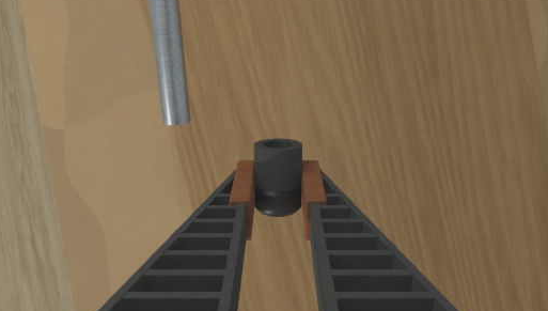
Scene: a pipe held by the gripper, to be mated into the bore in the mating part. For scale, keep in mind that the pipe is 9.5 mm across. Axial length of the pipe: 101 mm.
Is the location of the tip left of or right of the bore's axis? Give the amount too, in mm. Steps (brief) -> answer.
Tip at [176, 122], bore at [278, 144]
Gap along the axis ≈ 7.3 mm
Pushed straight in, it lands at [178, 143]
Its miss has a component of 99.7 px left
Scale that way ≈ 2.94 px/mm
Offset = 99.7 / 2.94 = 33.9 mm
Final answer: 33.9 mm left
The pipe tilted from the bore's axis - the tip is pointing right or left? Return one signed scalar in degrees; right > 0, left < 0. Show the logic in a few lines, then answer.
Tip at [176, 122]
30 mm back along its center line: [166, 29]
If it were straight, that would be at [170, 29]
The difference has a component of 3.7 px left
At about 3.2 px/mm, that's 3.7 / 3.2 = 1.2 mm
Its back end leans asin(1.2 / 30) = 2° that way, so its tip points right
Final answer: +2
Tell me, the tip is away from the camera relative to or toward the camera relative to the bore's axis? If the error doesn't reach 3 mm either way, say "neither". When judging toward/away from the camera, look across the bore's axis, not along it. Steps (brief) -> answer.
Tip at [176, 122], bore at [278, 144]
Gap along the axis ≈ 7.3 mm
Pushed straight in, it lands at [178, 143]
Its miss has a component of 3.9 px away from the camera
Scale that way ≈ 0.72 px/mm
Offset = 3.9 / 0.72 = 5.4 mm
Final answer: away
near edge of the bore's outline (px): [279, 148]
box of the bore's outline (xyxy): [263, 140, 292, 148]
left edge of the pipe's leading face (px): [162, 123]
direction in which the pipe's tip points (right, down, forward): [0.04, 0.95, 0.32]
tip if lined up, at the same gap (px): [278, 123]
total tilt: 2°
